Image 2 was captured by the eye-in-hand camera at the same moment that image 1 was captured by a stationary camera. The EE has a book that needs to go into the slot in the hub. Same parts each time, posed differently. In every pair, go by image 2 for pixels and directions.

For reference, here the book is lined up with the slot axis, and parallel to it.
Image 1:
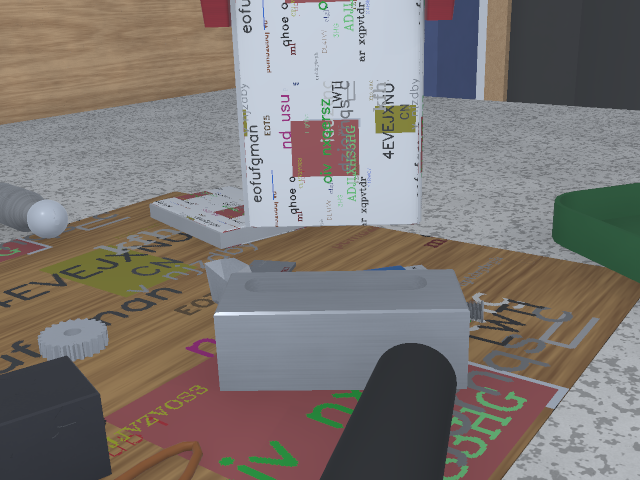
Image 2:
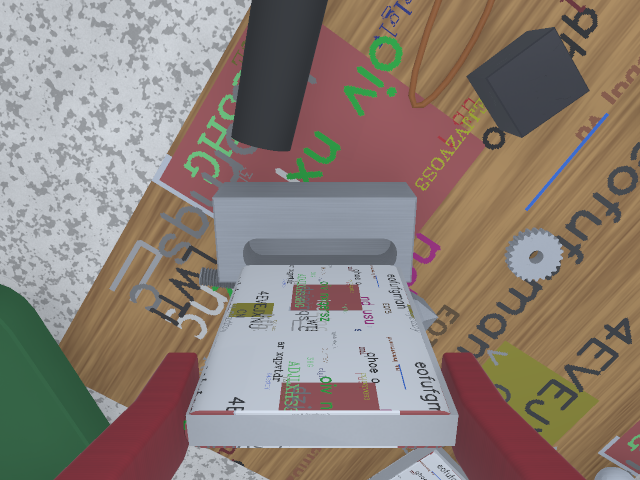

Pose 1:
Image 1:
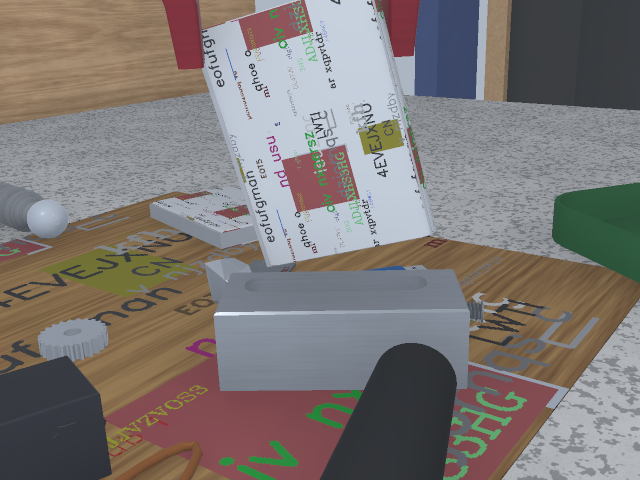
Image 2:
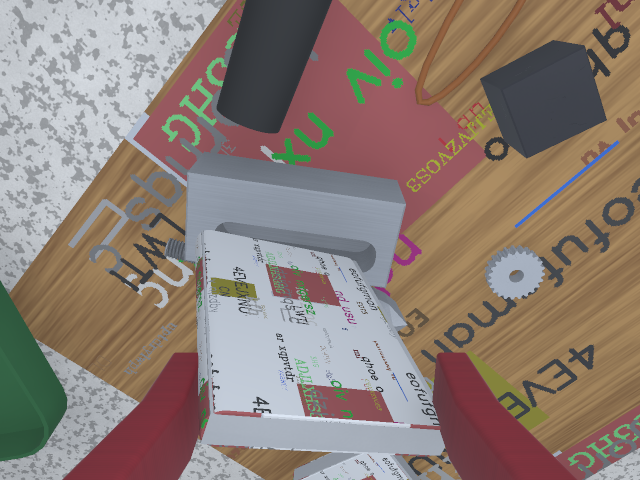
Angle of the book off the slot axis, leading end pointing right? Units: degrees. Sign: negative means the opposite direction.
-14

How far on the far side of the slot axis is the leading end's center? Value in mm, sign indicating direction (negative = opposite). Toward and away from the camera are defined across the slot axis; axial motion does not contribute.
-3.5

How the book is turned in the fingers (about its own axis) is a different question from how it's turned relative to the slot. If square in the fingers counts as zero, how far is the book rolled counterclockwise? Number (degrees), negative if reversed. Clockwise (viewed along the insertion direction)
-20

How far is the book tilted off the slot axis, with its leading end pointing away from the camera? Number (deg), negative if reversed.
0

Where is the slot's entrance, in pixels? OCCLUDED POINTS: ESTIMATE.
(295, 248)

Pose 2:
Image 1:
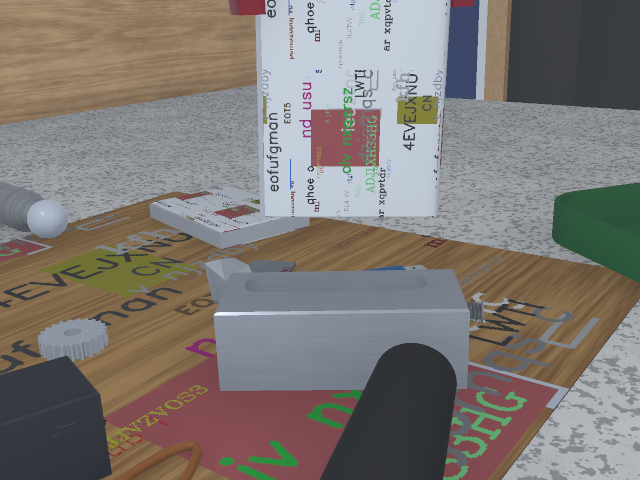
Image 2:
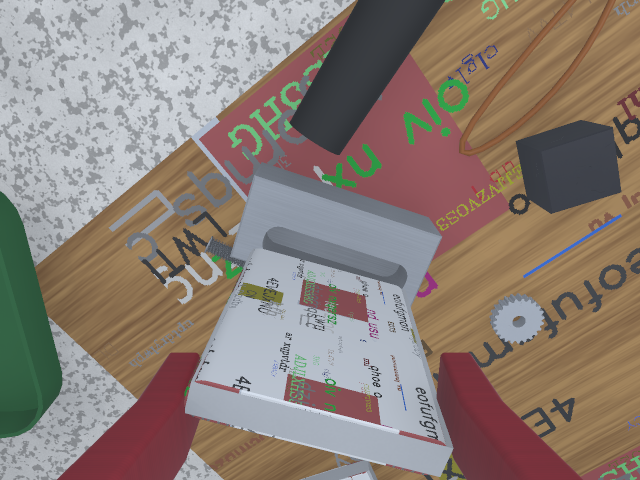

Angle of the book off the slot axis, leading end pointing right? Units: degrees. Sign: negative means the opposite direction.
2

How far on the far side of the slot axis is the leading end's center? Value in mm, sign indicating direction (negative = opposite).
-4.3

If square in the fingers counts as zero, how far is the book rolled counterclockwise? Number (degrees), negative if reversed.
-16

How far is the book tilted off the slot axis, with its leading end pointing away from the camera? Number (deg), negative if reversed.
1

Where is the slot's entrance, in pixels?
(335, 261)

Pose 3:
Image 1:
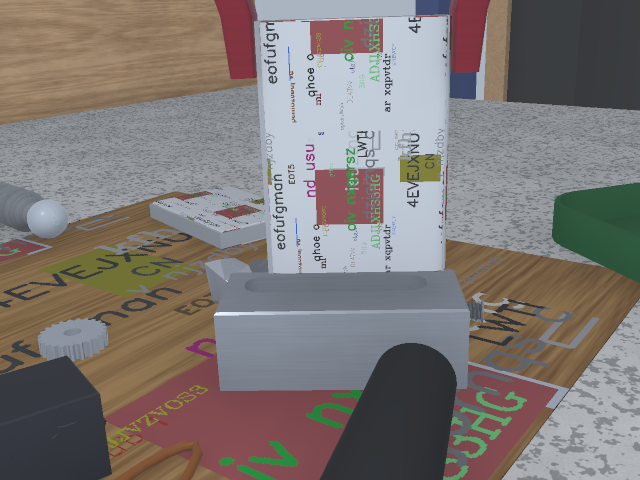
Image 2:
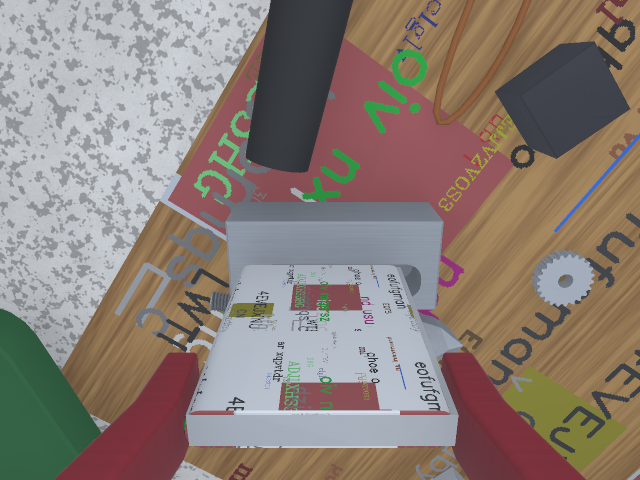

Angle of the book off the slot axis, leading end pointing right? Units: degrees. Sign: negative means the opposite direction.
0

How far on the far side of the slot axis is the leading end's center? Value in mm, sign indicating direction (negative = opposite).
-6.4

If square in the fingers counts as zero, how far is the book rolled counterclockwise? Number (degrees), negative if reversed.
0

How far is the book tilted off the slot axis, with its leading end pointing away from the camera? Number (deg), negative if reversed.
0

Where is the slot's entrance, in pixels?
(339, 281)

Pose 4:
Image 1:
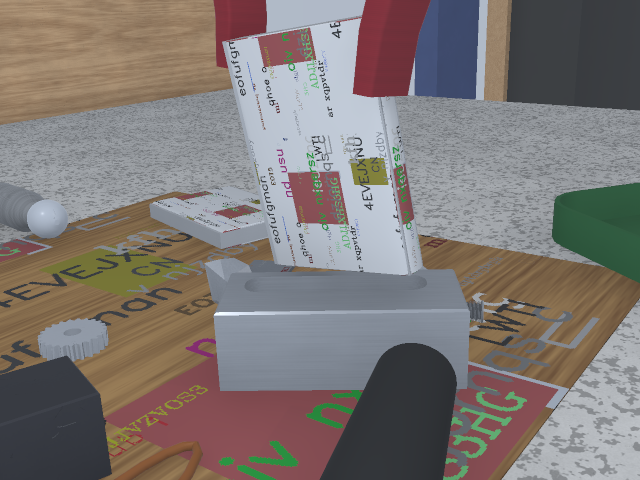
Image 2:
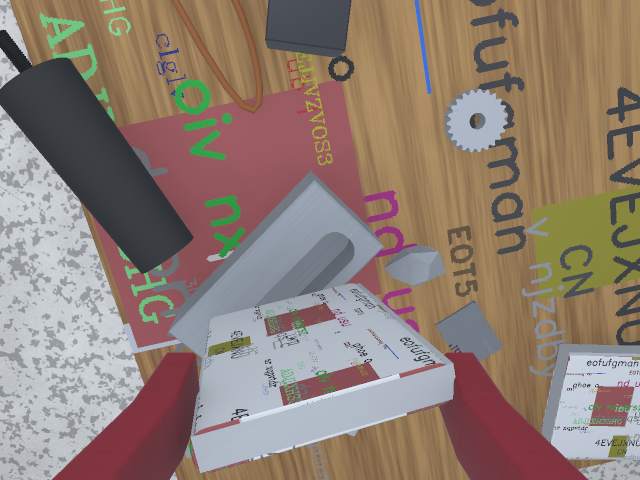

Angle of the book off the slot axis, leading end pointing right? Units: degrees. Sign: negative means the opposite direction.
-6

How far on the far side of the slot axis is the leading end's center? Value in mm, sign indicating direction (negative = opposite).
4.4

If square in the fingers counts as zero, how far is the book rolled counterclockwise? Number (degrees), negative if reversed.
12

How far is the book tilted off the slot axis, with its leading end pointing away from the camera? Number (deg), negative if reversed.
7

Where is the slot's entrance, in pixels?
(290, 296)

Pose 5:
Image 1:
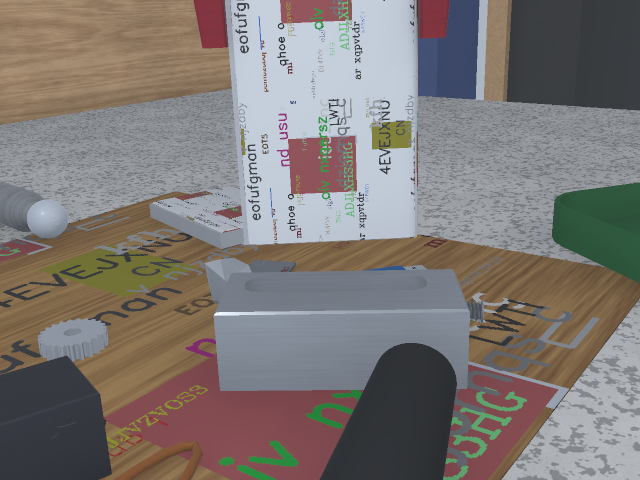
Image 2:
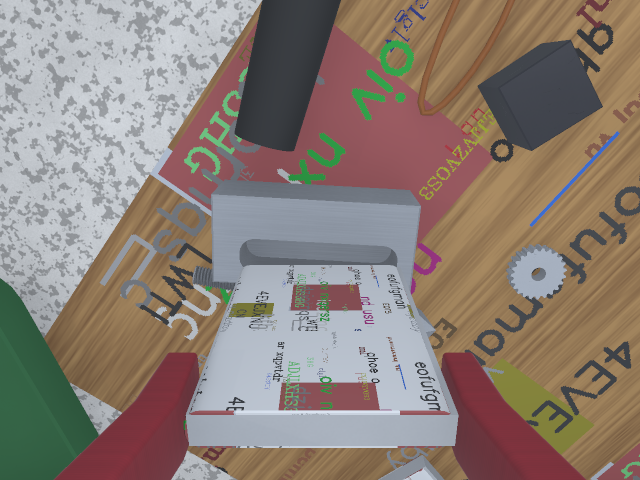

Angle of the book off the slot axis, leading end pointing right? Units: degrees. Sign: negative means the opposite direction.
-1

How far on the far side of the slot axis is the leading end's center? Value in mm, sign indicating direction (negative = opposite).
0.7

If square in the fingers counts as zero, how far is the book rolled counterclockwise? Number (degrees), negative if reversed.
0

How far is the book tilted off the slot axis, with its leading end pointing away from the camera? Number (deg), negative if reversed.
-1

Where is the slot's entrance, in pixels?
(318, 259)
